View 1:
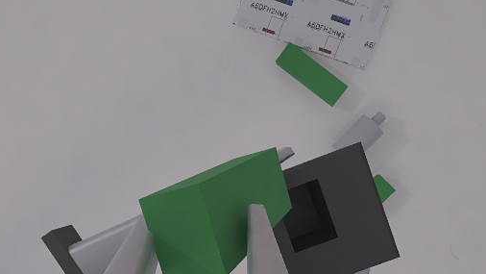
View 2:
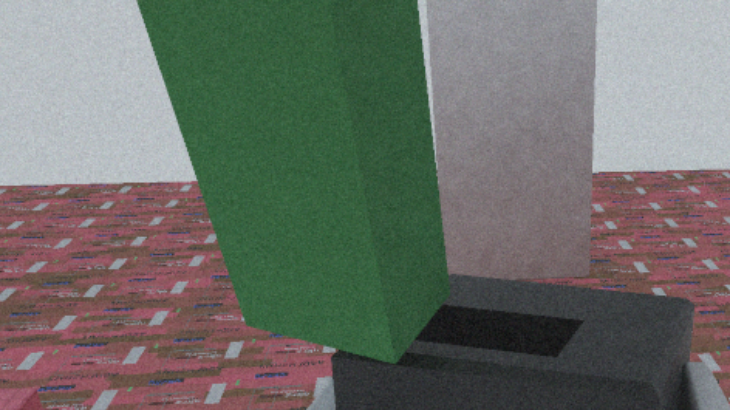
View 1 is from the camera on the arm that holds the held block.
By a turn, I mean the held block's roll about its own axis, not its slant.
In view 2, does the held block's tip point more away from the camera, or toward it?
Away
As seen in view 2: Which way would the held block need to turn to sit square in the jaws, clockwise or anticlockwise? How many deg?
Clockwise, 18°
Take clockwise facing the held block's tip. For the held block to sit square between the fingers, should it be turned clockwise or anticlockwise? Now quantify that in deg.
Anticlockwise, 18°
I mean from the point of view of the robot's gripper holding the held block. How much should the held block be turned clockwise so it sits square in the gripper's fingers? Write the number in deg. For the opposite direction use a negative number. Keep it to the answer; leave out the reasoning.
+18
